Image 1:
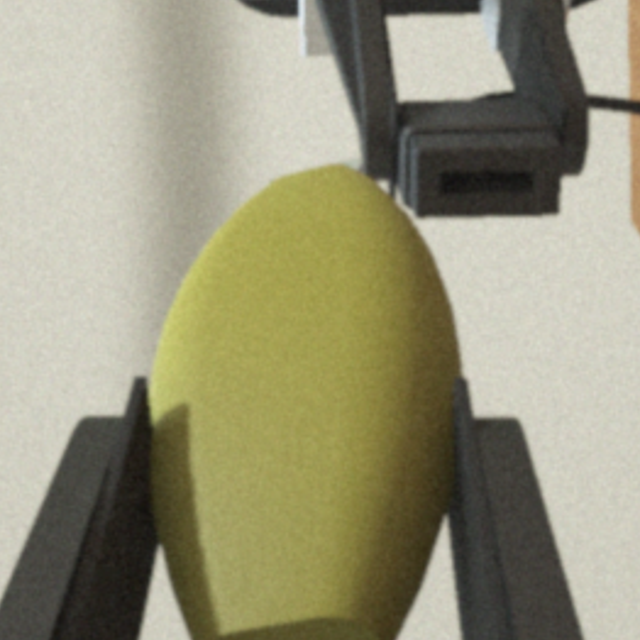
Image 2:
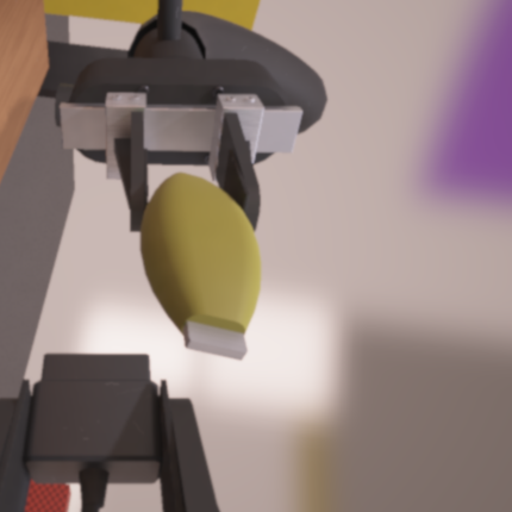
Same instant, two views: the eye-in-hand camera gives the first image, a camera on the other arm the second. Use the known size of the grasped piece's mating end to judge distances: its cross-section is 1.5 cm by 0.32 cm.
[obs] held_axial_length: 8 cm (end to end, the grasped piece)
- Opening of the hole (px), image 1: [488, 183]
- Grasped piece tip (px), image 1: [316, 176]
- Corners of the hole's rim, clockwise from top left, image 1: [441, 173], [535, 171], [534, 192], [441, 194]
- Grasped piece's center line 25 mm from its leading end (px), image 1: [311, 269]
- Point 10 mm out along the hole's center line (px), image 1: [500, 206]
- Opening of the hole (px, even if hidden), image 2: [97, 366]
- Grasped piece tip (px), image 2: [216, 350]
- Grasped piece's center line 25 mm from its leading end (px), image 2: [204, 281]
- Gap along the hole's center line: 2 mm
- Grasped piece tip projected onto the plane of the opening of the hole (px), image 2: [218, 360]
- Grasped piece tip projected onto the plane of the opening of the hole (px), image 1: [316, 171]

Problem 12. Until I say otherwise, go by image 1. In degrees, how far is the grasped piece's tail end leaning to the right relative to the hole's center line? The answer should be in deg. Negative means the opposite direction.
-4

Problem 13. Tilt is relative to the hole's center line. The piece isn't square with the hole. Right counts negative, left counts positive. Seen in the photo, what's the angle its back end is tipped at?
4°

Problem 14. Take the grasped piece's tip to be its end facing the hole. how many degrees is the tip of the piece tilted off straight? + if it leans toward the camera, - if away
+9°

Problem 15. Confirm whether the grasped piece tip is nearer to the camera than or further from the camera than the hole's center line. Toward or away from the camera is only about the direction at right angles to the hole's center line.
Nearer

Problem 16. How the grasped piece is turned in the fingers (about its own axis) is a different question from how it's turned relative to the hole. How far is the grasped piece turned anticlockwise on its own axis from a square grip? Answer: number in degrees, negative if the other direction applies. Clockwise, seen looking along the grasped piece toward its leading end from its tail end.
16

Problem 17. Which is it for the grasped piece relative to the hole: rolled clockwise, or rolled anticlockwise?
Anticlockwise

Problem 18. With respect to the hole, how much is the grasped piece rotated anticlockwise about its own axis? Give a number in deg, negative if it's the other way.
16

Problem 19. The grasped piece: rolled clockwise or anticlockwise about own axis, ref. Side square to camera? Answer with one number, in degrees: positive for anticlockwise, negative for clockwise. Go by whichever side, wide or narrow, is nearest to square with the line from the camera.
19

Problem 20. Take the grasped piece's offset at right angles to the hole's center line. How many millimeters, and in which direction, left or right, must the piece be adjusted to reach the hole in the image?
27 mm, right

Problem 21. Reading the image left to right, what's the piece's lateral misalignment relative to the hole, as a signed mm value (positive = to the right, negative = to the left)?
-27 mm
